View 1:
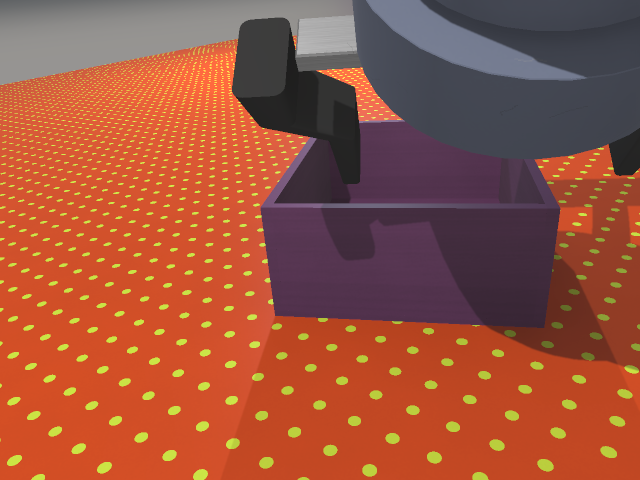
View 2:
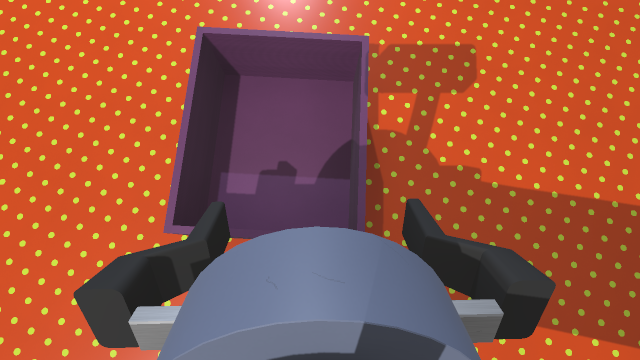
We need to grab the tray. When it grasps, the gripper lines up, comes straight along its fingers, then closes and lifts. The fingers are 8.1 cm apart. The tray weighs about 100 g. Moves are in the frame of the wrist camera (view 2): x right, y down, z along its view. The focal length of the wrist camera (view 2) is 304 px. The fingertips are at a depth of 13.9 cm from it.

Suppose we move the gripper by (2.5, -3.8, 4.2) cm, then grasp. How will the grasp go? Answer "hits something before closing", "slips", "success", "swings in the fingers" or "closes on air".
success

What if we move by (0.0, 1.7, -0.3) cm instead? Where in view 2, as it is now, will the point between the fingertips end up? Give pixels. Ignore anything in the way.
(316, 257)

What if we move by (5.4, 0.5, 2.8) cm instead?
(414, 222)
